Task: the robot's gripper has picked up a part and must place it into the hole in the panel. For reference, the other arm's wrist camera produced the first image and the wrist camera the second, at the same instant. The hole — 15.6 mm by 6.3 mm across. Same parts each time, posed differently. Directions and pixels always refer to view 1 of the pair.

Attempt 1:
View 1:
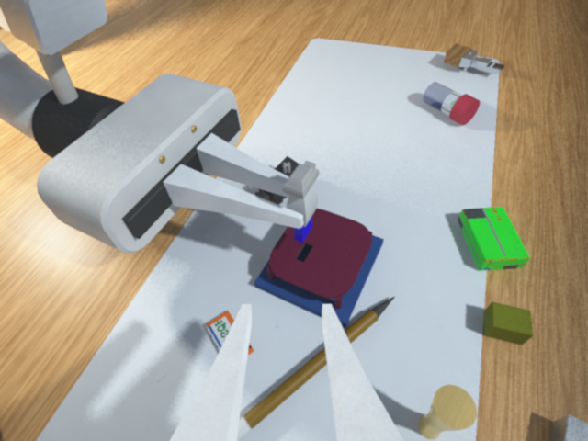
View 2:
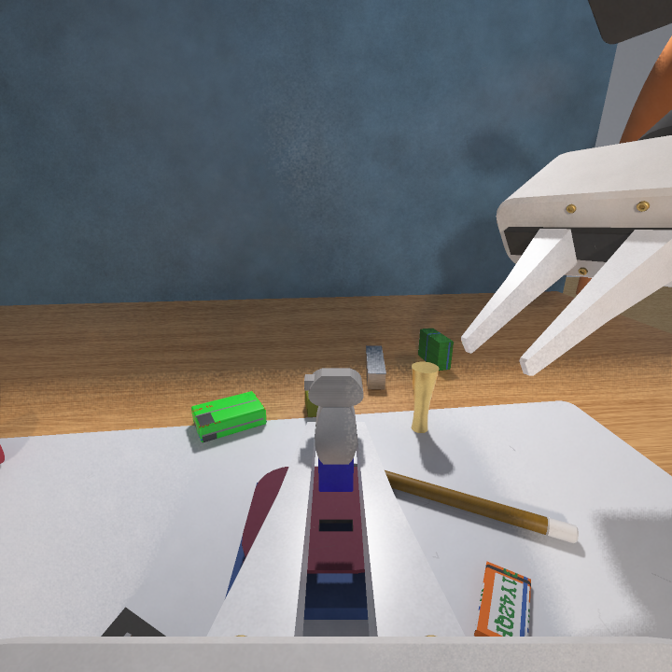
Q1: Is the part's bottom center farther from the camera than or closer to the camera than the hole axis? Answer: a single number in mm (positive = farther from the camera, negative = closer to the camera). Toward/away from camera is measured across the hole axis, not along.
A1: 0.0
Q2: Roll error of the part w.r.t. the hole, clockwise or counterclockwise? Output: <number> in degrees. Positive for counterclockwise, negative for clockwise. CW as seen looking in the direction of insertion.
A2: 0
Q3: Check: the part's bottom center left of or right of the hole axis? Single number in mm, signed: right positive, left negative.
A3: 0.0
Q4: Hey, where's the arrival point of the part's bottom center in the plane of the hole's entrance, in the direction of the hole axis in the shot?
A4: (304, 252)

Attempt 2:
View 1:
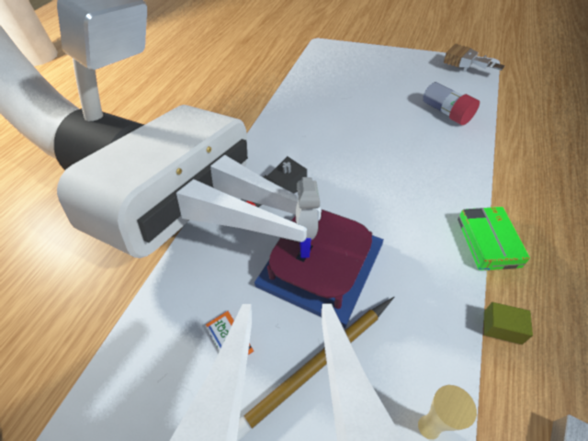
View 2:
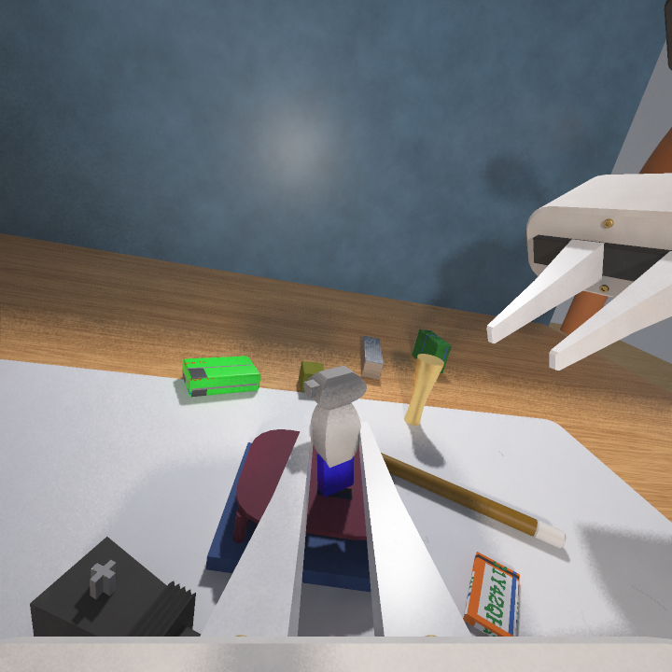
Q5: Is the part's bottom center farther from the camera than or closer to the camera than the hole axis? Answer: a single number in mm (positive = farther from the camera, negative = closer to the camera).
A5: 0.0
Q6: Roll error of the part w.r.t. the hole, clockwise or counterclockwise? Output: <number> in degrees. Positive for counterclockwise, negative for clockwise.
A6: 30
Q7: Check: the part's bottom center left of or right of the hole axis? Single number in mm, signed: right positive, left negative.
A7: 0.0
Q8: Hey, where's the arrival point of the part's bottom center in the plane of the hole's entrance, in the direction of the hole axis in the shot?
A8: (304, 252)

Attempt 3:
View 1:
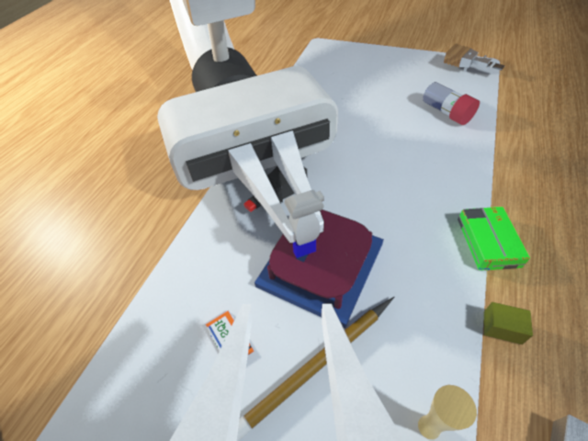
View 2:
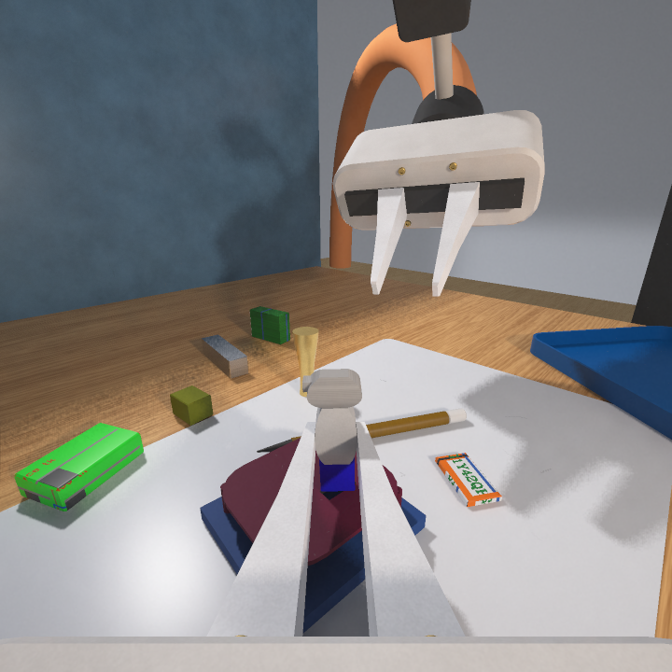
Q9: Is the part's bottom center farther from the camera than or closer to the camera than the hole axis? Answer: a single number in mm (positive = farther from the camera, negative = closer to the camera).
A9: 0.1
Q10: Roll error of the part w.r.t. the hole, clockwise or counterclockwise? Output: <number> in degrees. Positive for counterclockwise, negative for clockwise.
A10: -40
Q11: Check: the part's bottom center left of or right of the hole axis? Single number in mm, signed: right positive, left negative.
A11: 0.1
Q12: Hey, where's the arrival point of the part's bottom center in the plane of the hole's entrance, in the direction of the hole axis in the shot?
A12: (304, 252)
